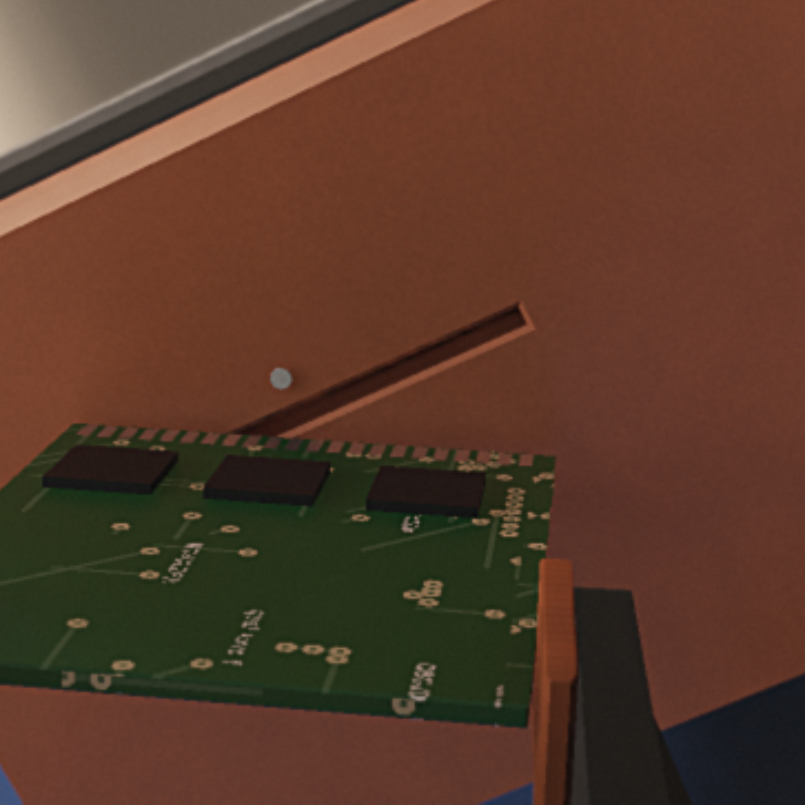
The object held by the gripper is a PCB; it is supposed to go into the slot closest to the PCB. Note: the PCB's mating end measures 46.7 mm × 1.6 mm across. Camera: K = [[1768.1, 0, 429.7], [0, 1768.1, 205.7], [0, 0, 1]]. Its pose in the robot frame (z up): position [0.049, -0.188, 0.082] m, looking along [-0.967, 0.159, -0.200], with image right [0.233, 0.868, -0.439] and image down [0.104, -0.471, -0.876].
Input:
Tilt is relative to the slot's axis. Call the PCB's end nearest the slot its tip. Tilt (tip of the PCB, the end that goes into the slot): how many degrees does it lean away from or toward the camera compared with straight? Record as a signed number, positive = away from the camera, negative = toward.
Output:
4°

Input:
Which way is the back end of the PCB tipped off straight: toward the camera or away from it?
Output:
The back end is tipped toward the camera.

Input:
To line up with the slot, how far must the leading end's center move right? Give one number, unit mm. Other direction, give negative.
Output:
-1.8

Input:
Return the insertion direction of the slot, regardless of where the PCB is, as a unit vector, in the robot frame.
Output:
[-0.95, 0.32, 0.00]

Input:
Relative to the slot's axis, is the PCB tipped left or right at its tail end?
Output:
Left

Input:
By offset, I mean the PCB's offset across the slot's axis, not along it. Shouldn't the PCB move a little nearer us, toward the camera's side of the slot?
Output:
Yes

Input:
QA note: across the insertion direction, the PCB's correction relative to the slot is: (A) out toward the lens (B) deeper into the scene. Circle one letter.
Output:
A

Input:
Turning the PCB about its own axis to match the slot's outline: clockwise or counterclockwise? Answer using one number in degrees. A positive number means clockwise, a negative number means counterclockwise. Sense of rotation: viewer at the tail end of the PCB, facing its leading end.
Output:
-28

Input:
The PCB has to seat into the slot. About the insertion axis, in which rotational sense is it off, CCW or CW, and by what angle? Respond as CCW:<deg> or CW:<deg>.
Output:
CW:28

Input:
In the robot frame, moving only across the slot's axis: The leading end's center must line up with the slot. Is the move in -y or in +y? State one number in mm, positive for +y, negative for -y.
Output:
0.0

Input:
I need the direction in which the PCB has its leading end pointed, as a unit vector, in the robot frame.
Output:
[-0.94, 0.32, -0.11]
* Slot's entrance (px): (302, 416)
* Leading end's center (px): (311, 446)
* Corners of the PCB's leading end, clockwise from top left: (78, 422), (551, 455), (550, 471), (78, 438)
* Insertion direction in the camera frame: [0.05, -0.25, 0.97]
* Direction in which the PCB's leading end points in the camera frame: [0.10, -0.15, 0.98]
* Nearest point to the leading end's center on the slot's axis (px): (299, 423)
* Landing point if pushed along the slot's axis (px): (314, 439)
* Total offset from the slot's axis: 2.6 mm
